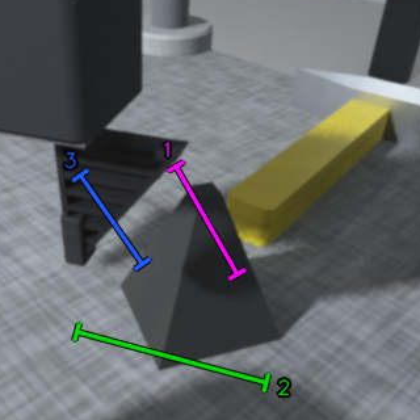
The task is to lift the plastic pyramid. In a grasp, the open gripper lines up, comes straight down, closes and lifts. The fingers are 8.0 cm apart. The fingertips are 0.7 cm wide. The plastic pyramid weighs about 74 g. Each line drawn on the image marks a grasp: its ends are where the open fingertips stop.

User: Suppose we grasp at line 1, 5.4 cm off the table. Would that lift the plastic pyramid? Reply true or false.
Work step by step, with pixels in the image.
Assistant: Open fingertips: (176, 166) and (237, 274)
Way in: clear.
The fingers overlap it by 1.1 cm from their tips.
Width at the pads: 1.6 cm
Once gripped, the pads press on it about 20° from head-on.
Weight: about 74 g
Center of mass: (198, 279), 0.1 cm horizontally from the middle of where it's gripped
The pads can hold that.
Answer: true
